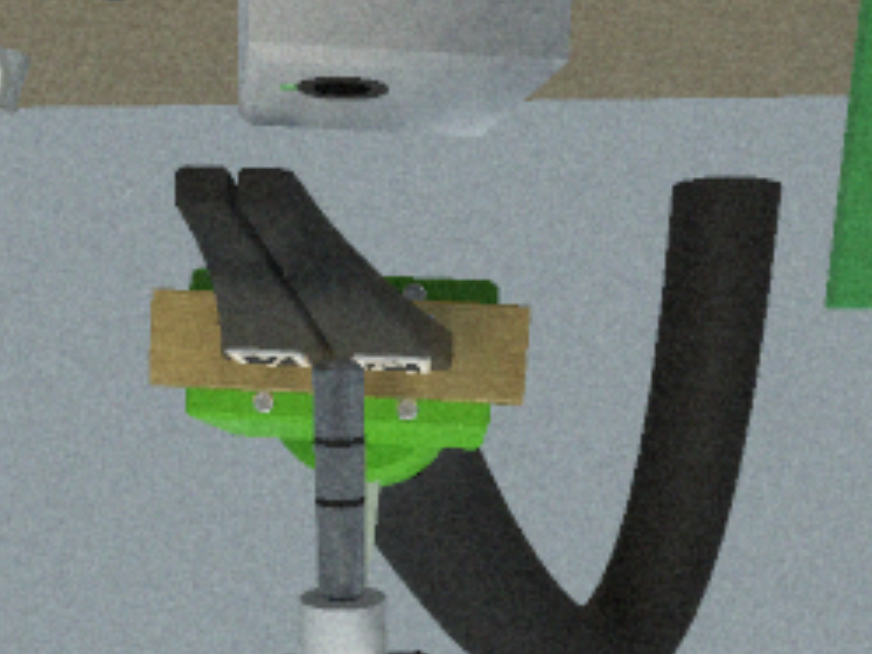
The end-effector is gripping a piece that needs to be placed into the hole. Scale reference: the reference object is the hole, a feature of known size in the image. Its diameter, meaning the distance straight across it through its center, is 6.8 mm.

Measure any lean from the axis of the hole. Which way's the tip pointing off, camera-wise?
Toward the camera.
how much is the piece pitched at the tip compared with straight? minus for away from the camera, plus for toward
+6°
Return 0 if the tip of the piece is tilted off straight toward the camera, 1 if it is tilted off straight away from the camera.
0
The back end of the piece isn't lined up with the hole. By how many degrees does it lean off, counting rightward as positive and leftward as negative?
+2°
